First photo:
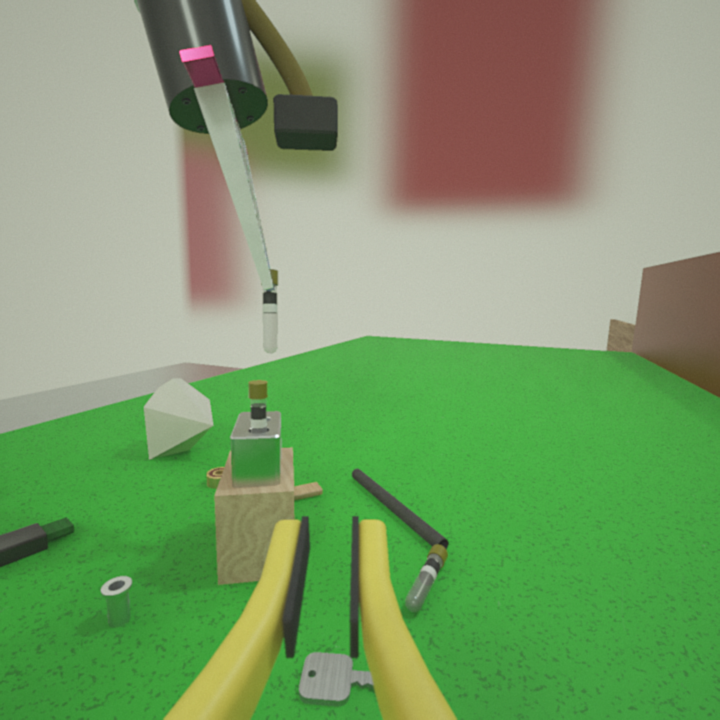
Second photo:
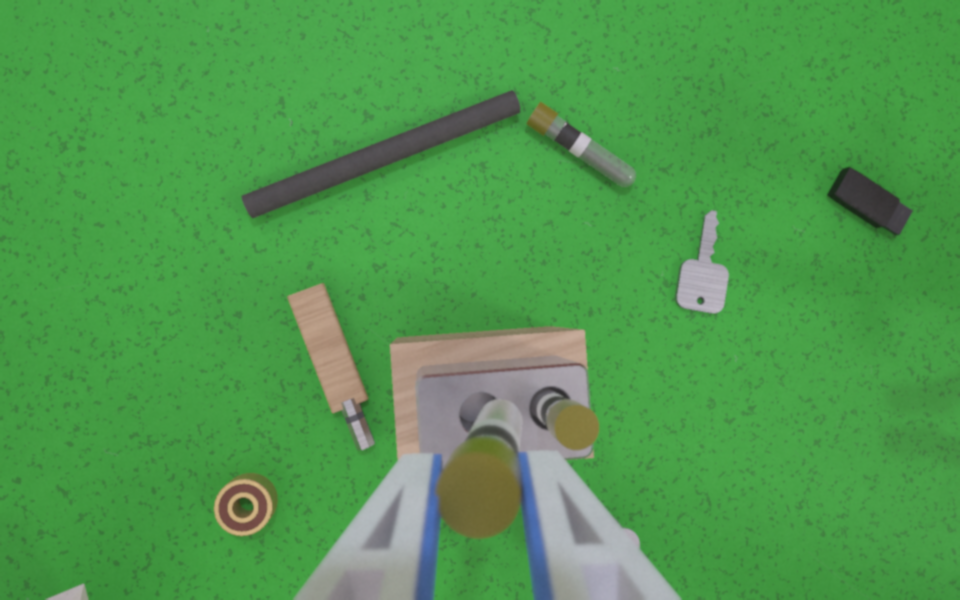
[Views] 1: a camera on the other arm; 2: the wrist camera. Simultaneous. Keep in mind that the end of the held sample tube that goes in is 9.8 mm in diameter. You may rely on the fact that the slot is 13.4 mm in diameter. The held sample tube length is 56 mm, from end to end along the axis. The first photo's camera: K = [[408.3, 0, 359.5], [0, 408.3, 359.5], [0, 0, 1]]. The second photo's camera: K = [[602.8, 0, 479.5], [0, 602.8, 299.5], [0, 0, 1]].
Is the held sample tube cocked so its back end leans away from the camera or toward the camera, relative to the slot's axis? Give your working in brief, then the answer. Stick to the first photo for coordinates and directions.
If it were straight, the held sample tube would be seen about 81° from end-on
It's seen about 92° from end-on
Its back end leans 92 - 81 = 11° away from the camera, so its tip points toward the camera
=> Away

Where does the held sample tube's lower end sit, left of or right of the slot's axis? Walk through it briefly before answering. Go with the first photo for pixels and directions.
Tip at (270, 353), slot at (261, 419)
Gap along the axis ≈ 46.5 mm
Pushed straight in, it lands at (271, 419)
Its miss has a component of 10.4 px right
Scale that way ≈ 1.47 px/mm
Offset = 10.4 / 1.47 = 7.1 mm
=> Right
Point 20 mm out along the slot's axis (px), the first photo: (260, 391)
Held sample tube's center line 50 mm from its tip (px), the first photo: (269, 279)
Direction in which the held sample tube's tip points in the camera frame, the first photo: [0.01, 1.00, -0.02]
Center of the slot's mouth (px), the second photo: (481, 414)
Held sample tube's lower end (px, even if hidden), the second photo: (501, 417)
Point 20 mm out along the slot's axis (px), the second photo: (488, 426)
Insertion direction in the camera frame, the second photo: [-0.09, 0.02, 1.00]
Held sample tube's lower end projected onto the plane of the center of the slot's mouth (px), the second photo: (481, 391)
